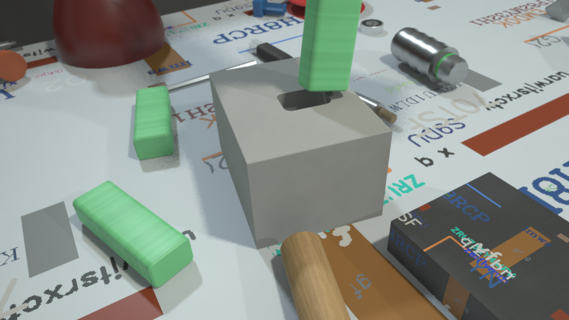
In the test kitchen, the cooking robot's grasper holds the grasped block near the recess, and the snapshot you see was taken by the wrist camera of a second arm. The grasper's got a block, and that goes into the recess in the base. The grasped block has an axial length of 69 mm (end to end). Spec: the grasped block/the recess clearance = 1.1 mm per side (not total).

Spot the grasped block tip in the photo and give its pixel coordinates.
[322, 87]

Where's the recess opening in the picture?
[303, 98]

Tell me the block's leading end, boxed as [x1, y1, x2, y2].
[297, 82, 347, 91]

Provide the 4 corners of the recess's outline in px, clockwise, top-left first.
[275, 95], [319, 86], [333, 102], [286, 112]

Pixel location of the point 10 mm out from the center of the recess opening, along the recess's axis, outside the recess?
[303, 81]

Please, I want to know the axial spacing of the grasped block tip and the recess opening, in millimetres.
5.1

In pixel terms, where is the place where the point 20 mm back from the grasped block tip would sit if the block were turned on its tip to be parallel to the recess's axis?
[322, 50]

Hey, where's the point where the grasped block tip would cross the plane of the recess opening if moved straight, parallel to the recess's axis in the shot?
[322, 95]

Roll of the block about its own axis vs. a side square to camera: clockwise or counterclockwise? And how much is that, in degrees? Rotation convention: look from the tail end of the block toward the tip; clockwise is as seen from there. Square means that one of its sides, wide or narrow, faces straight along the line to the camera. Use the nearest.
27° counterclockwise

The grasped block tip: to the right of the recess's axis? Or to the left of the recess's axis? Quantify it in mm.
9.7 mm right

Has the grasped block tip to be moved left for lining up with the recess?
yes

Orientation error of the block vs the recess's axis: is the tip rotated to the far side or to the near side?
near side

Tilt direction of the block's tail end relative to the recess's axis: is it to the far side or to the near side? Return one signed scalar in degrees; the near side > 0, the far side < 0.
-12

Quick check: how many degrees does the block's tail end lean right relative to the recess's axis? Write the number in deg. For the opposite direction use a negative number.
7
